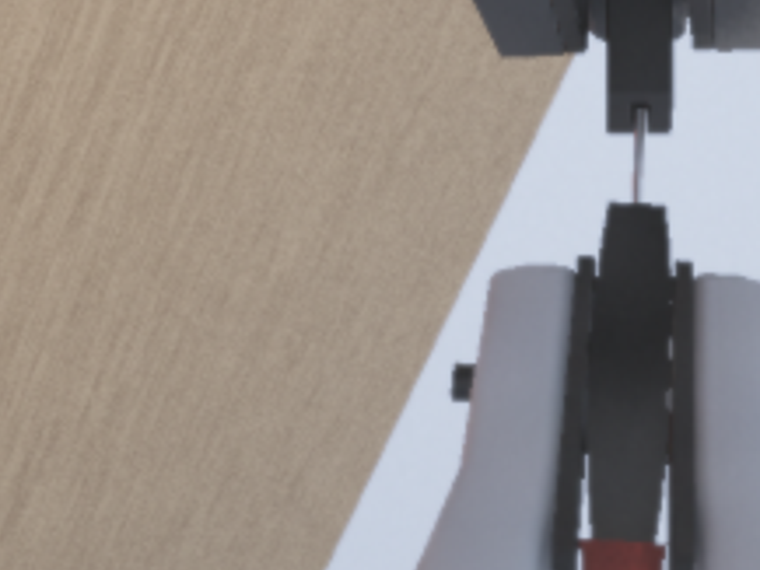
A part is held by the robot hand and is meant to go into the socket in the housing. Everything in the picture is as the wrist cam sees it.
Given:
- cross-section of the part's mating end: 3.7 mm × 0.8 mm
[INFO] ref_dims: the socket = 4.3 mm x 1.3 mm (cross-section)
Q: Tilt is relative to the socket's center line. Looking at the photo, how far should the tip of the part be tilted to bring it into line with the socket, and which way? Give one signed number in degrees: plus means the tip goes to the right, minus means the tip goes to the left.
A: -3°
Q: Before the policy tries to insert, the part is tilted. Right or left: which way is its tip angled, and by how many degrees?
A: Right, 3 degrees
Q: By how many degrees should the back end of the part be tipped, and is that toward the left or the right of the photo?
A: 3°, toward the right.
